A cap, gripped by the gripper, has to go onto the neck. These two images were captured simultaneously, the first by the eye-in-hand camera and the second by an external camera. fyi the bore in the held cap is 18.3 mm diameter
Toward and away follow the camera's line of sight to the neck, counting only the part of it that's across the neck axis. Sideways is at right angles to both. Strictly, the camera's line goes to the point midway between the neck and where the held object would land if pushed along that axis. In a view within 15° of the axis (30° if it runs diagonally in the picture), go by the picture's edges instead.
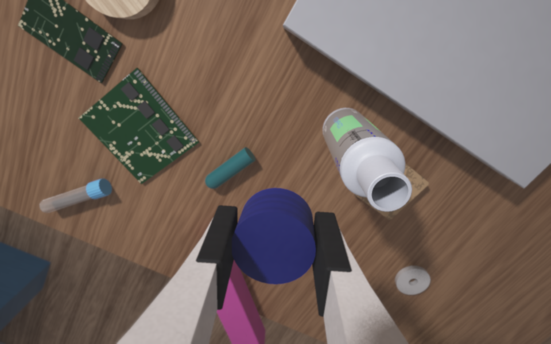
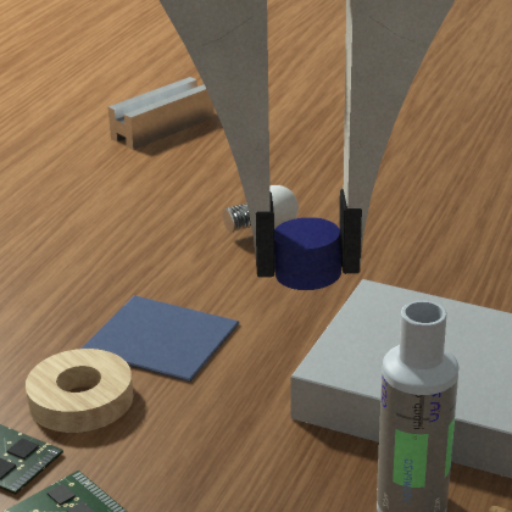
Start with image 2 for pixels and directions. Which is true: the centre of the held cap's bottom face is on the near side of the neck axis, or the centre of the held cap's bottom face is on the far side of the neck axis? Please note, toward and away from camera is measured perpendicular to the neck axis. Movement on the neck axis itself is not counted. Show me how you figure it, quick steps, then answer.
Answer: Image 2: leading end at (308, 273), neck at (424, 312)
Image 1: leading end at (276, 220), neck at (389, 192)
Let g be the gap along the axis, d the offset away from image 2's camera, and s the offset to the right in image 2
s ≈ -41.4 mm
In image 2 it looks 10.7 mm out along the axis: 0.83 g + 0.56 d + 0.03 s = 10.7
In image 1 it looks -11.1 mm out along the axis: 0.53 g - 0.55 d + 0.64 s = -11.1
Solving: g = 20.2 mm, d = -8.6 mm
Final answer: near side
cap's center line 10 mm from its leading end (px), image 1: (274, 237)
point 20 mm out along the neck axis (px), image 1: (410, 221)
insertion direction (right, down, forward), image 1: [0.03, -0.39, 0.92]
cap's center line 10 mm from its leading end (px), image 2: (307, 248)
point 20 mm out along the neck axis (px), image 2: (427, 265)
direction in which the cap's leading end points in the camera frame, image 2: [0.02, 0.87, 0.49]
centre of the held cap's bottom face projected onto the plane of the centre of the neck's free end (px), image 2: (308, 321)
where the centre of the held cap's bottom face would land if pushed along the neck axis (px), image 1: (278, 192)
